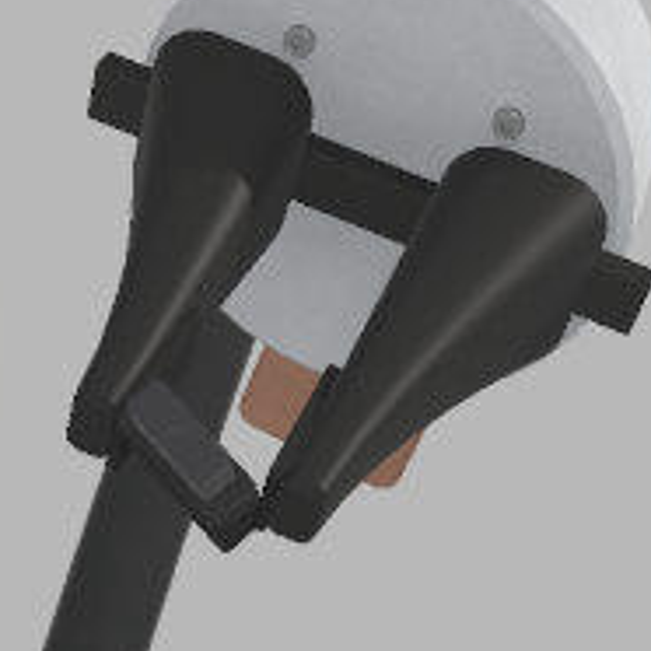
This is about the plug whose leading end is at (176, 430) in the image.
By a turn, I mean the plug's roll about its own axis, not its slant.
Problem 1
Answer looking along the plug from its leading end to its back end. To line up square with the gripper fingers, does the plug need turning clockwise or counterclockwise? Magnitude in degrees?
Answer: counterclockwise, 24 degrees
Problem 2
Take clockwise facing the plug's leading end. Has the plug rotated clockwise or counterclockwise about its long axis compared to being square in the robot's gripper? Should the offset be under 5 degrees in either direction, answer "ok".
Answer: clockwise
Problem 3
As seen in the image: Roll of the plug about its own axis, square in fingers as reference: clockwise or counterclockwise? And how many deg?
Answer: clockwise, 24 degrees
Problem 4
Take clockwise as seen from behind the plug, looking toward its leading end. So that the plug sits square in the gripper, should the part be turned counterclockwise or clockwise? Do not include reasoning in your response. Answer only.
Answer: clockwise
